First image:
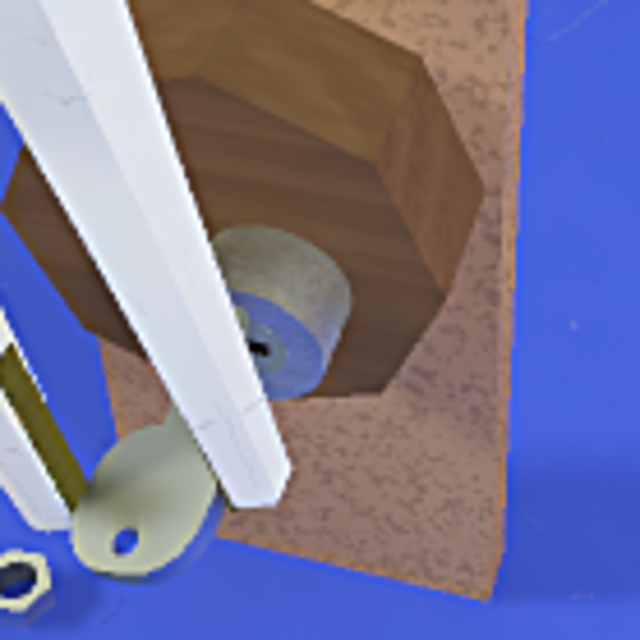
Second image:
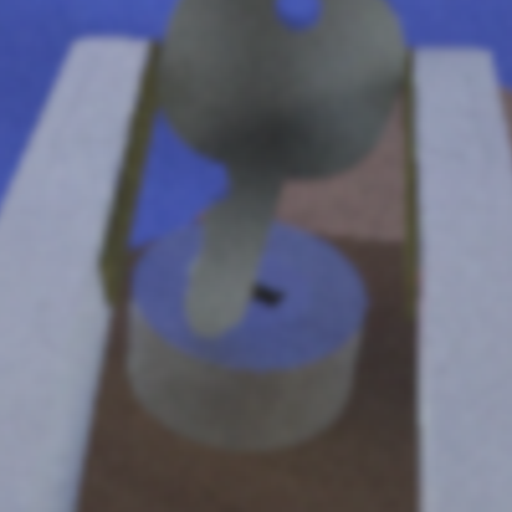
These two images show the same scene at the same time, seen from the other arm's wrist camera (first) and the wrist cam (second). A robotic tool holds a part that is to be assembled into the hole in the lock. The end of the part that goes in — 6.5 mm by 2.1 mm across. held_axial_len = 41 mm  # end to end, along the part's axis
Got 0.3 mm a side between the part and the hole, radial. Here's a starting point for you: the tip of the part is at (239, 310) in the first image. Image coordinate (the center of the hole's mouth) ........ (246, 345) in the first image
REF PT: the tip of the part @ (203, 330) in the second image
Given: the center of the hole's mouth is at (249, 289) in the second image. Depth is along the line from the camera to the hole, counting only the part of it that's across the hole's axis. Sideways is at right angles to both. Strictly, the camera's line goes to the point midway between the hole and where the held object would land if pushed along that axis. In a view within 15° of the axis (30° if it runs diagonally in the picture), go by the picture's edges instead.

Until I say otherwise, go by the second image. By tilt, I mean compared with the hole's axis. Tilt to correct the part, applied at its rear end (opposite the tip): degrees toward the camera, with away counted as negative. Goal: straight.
10°
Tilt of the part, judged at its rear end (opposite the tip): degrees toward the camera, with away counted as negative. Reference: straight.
-10°
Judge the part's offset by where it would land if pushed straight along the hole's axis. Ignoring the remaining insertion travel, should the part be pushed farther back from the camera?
Yes.
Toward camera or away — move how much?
8.7 mm away from the camera.
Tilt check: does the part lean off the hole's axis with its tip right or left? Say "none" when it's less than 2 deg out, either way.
left
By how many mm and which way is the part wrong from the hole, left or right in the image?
4.1 mm left
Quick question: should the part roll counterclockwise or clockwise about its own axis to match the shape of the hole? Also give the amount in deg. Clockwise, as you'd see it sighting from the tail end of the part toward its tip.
Unclear from this view: somewhere between 31 deg clockwise and 1 deg clockwise. A closer look or another angle would help.
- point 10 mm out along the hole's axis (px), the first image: (221, 398)
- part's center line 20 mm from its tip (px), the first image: (182, 436)
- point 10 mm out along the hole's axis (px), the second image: (258, 218)
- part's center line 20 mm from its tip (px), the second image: (252, 160)
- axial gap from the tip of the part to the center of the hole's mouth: 1.6 mm
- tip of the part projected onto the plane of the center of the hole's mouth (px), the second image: (202, 341)
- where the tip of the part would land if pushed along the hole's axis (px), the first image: (243, 302)
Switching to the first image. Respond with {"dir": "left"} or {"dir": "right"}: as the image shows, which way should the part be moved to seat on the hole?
{"dir": "right"}
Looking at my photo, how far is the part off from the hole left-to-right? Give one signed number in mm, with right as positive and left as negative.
-3.0 mm
